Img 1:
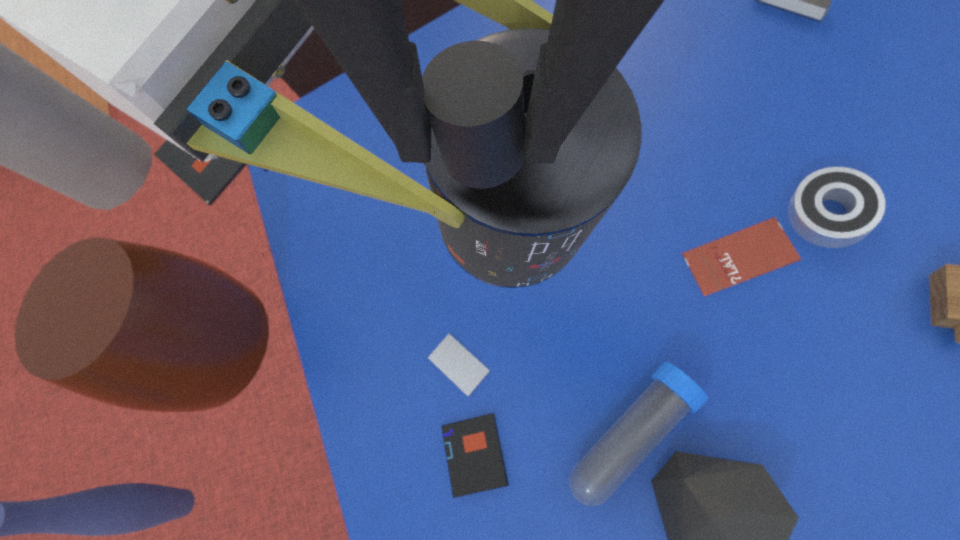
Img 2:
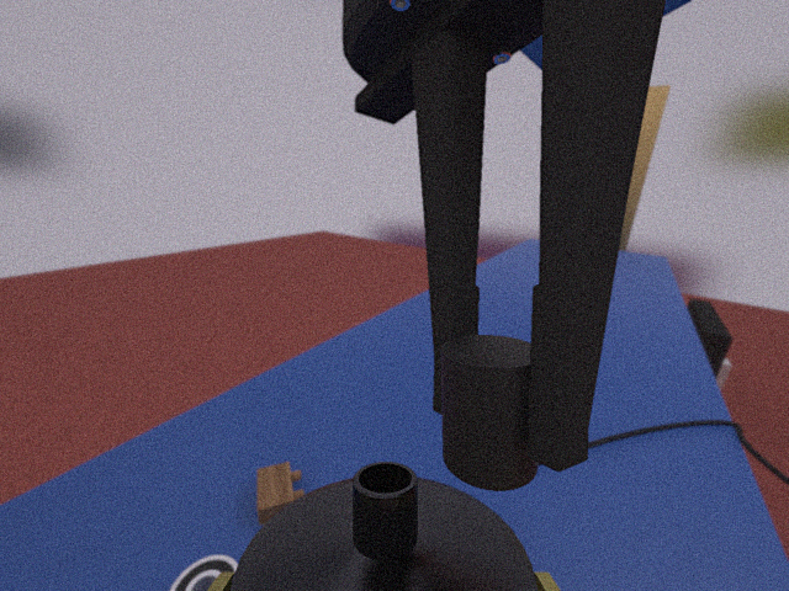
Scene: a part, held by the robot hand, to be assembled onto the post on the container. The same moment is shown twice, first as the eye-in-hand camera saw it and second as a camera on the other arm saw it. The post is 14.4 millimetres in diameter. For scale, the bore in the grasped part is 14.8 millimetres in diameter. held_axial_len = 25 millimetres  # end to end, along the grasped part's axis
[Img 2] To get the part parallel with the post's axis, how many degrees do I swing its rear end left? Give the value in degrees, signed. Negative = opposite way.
-1

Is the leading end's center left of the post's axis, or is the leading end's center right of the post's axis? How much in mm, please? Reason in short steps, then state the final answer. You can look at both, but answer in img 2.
Leading end at (488, 458), post at (385, 477)
Gap along the axis ≈ 5.2 mm
Pushed straight on, it lands at (488, 482)
Its miss has a component of 103.4 px right
Scale that way ≈ 4.63 px/mm
Offset = 103.4 / 4.63 = 22.3 mm
Answer: 22.3 mm right

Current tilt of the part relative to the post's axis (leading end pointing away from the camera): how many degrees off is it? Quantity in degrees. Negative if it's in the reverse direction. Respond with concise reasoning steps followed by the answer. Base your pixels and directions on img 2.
Leading end at (488, 458)
20 mm back along its center line: (489, 371)
If it were straight, that would be at (489, 366)
The difference has a component of 4.3 px closer to the camera
At about 1.35 px/mm, that's 4.3 / 1.35 = 3.2 mm
Its rear end leans asin(3.2 / 20) = 9° that way, so its leading end points farther from the camera
Answer: 9

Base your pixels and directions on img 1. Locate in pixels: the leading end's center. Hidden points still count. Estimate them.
(483, 151)

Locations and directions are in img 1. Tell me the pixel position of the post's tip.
(536, 94)

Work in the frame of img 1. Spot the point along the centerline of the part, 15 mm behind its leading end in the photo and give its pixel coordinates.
(476, 112)

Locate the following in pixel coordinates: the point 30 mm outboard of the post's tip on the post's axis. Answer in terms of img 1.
(553, 12)

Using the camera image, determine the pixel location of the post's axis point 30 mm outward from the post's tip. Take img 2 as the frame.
(385, 342)

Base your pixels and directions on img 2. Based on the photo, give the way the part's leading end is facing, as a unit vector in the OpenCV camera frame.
[0.04, 0.98, 0.18]

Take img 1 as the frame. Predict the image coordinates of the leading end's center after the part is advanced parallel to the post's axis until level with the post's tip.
(483, 160)
